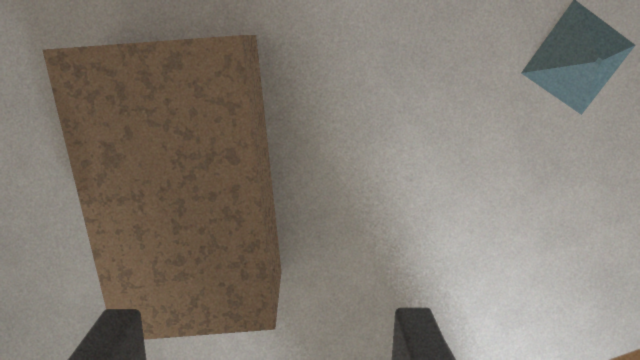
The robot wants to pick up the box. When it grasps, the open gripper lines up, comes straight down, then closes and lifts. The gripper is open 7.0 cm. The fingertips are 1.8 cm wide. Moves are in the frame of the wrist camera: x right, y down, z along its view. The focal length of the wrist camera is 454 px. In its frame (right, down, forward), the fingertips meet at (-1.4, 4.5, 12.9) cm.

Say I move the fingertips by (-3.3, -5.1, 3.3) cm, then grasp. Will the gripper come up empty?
No.
